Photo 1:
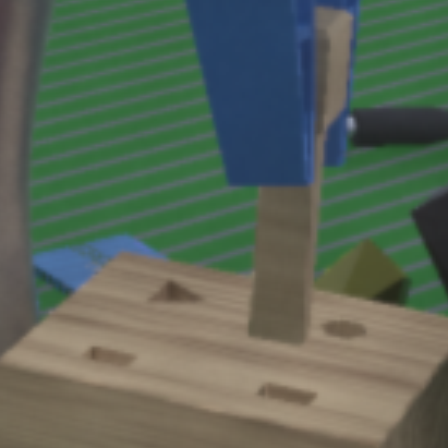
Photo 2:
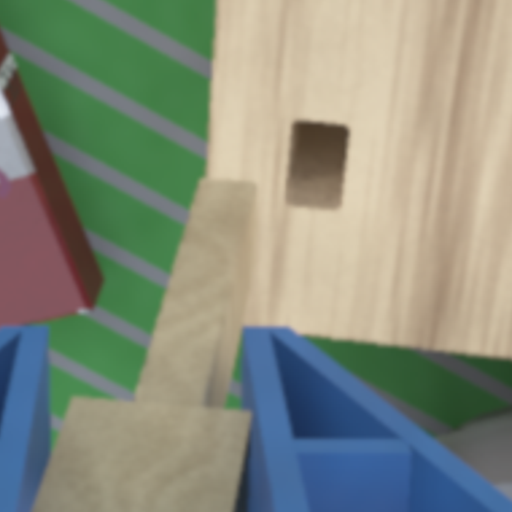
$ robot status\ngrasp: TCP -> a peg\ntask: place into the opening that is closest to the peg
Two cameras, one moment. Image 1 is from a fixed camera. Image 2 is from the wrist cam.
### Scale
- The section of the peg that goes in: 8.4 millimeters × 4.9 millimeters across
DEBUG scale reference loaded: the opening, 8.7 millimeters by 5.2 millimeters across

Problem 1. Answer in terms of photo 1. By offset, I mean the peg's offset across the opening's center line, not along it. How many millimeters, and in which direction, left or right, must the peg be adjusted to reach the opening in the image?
2 mm, right
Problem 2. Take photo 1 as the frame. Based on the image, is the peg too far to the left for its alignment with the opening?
Yes
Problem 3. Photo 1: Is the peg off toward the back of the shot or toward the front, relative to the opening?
Toward the front
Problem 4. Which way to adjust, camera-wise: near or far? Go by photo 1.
Far.
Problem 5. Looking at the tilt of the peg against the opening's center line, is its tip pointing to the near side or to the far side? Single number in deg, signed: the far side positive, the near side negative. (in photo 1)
0
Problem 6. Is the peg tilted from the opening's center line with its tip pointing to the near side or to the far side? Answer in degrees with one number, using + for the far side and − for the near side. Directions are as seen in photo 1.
0
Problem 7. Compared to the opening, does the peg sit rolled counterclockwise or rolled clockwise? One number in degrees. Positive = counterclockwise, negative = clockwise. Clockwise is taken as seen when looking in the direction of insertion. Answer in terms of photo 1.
+3
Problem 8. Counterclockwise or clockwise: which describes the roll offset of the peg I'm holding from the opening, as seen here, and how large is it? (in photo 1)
Counterclockwise, 3°.
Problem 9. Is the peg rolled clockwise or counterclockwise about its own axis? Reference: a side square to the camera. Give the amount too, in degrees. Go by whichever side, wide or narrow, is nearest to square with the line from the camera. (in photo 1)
Hard to tell from this view: somewhere between 29° clockwise and 1° clockwise. I'd look again from closer, or from another side.
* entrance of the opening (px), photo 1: (287, 394)
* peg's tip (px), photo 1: (278, 335)
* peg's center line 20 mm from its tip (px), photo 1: (287, 211)
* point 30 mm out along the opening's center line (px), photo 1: (300, 212)
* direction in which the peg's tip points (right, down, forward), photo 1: [-0.07, 0.89, 0.44]
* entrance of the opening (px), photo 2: (316, 165)
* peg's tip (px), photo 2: (227, 224)
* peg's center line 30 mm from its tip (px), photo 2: (174, 430)
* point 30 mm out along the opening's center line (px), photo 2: (284, 344)
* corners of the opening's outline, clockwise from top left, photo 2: (291, 118), (351, 124), (341, 211), (283, 205)
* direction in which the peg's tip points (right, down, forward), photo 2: [0.16, -0.54, 0.83]
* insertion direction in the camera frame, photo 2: [0.16, -0.54, 0.83]
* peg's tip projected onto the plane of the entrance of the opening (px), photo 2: (244, 158)
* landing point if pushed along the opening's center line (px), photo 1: (273, 410)
